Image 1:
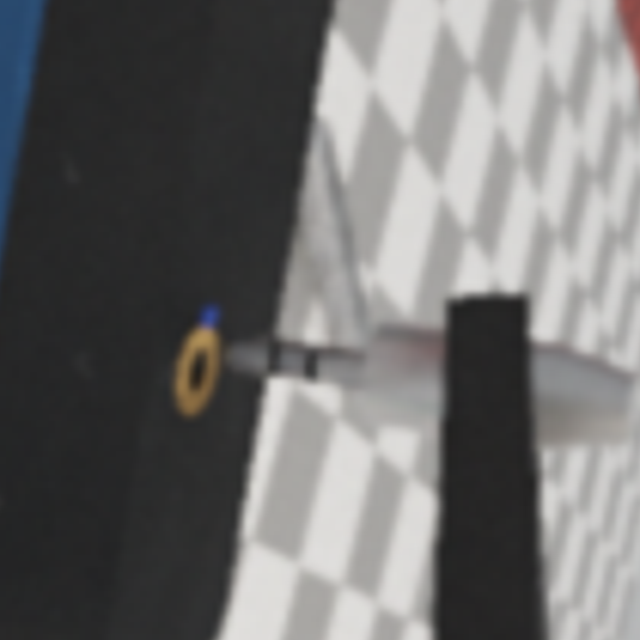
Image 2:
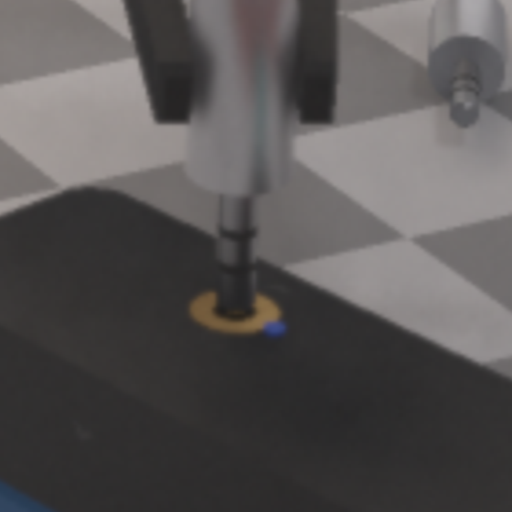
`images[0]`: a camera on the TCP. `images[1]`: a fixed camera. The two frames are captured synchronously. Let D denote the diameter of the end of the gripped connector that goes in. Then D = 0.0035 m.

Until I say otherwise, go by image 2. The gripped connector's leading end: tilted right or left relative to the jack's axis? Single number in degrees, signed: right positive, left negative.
0

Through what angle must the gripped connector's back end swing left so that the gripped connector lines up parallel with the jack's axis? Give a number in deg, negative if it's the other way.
0

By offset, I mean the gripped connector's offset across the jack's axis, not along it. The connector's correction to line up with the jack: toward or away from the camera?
Away
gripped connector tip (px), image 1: [231, 351]
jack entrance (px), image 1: [197, 370]
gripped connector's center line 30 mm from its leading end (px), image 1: [553, 397]
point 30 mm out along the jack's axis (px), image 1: [516, 432]
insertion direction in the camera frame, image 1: [-0.96, -0.17, 0.24]
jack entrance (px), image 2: [234, 311]
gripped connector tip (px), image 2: [235, 306]
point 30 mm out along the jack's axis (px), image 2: [240, 8]
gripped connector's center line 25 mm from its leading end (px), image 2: [242, 59]
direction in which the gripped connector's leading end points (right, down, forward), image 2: [0.05, 0.93, 0.36]
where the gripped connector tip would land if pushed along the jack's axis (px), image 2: [235, 326]
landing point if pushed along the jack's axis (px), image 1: [210, 347]
